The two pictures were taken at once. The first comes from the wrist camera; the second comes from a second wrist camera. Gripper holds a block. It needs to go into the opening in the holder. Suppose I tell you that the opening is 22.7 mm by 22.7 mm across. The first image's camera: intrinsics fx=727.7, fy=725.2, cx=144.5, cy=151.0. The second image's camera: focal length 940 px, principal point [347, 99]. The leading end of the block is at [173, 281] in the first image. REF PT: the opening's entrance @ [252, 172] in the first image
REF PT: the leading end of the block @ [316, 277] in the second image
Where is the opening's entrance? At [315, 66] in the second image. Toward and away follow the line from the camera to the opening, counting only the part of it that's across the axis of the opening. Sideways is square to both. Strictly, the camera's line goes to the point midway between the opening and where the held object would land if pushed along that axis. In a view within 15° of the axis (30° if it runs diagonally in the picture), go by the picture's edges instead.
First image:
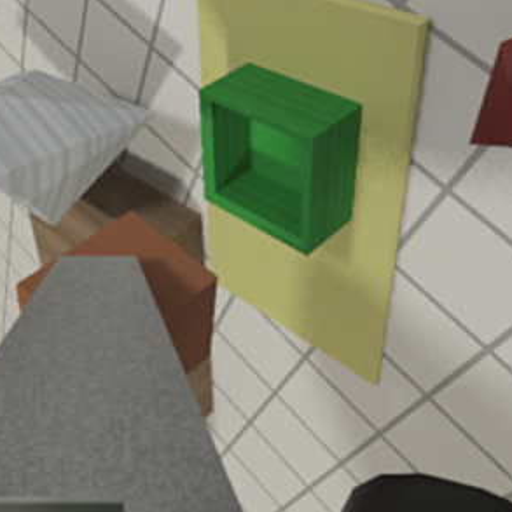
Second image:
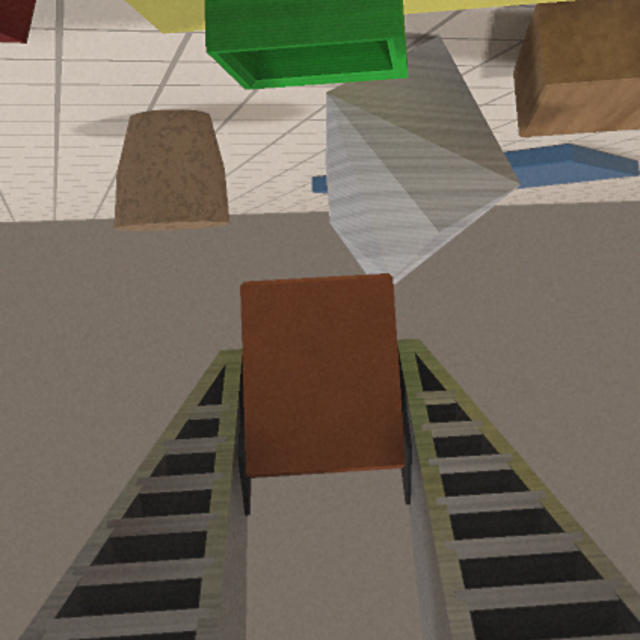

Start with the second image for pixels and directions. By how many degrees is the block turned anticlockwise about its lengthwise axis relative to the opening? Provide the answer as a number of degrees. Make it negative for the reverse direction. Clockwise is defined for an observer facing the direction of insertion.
-7
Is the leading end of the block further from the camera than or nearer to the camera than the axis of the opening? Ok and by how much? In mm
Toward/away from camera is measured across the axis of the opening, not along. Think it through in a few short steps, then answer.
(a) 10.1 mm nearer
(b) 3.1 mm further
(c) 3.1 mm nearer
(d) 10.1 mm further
The second image: leading end at [316, 277], opening at [315, 66]
The first image: leading end at [173, 281], opening at [252, 172]
Let g be the gap along the axis, d the offset away from the second image's camera, and s the offset to the right in the second image
s ≈ -1.4 mm
In the second image it looks 28.5 mm out along the axis: 0.97 g + 0.23 d = 28.5
In the first image it looks 7.5 mm across the axis (down is positive): -0.82 d + 0.58 s = 7.5
Solving: g = 31.8 mm, d = -10.1 mm
Answer: a
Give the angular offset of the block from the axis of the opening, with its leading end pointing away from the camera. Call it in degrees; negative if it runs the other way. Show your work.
Leading end at [316, 277]
20 mm back along its center line: [324, 432]
If it were straight, that would be at [324, 432]
The difference has a component of 0.0 px nearer to the camera
At about 1.19 px/mm, that's 0.0 / 1.19 = 0.0 mm
Its rear end leans asin(0.0 / 20) = 0° that way
Answer: 0
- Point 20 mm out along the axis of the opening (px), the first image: [179, 221]
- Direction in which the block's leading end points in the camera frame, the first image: [0.73, -0.43, 0.53]
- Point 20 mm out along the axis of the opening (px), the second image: [322, 197]
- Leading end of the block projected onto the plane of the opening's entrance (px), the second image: [305, 50]
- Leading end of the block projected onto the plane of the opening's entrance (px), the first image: [294, 192]
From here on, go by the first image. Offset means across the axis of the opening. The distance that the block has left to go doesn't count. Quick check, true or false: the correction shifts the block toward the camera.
False
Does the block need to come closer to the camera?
No.
